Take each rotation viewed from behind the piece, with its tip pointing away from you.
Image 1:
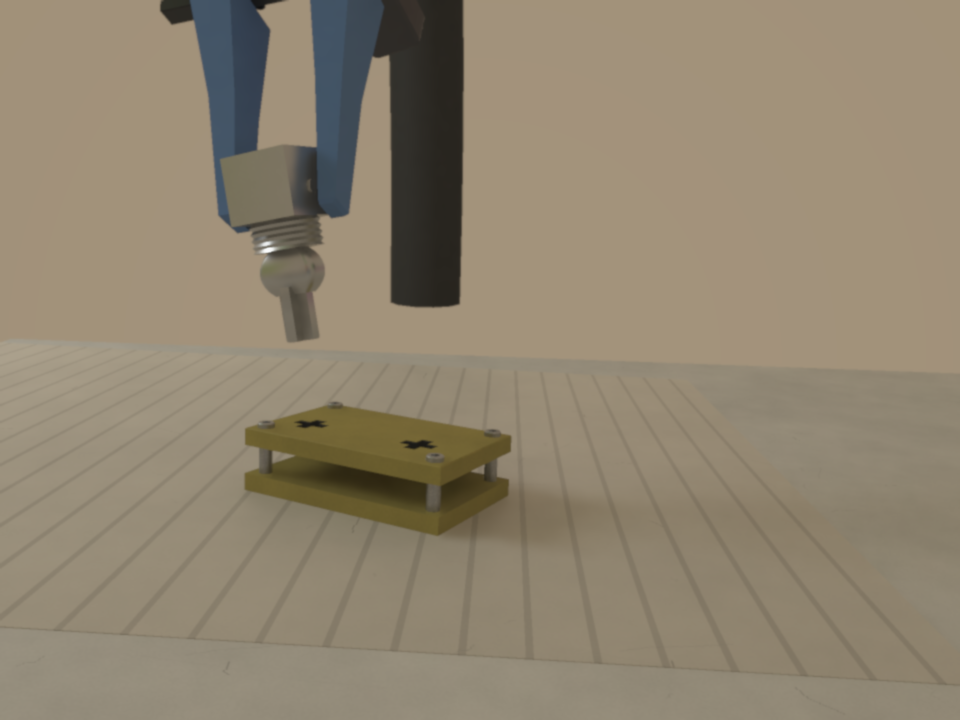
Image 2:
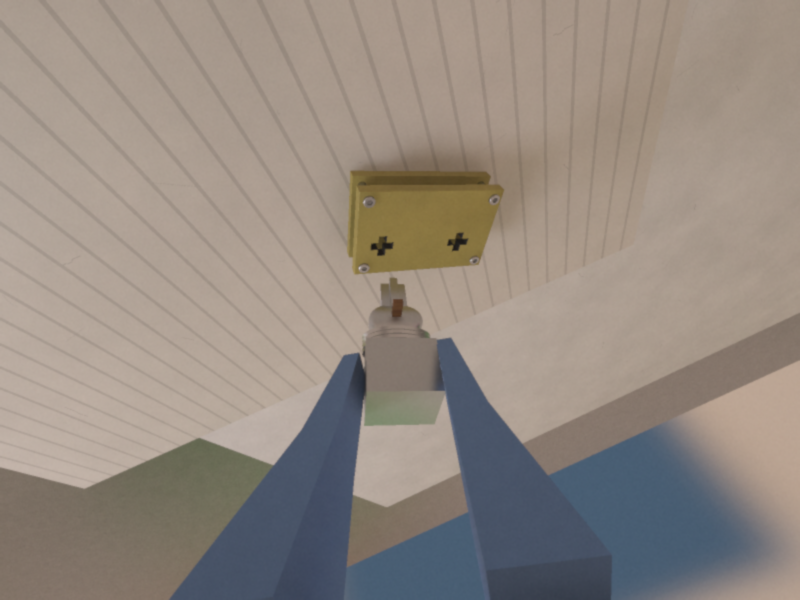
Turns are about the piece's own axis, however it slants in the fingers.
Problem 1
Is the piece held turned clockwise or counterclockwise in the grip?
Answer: clockwise
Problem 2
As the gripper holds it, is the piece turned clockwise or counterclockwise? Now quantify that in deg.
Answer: clockwise, 15°
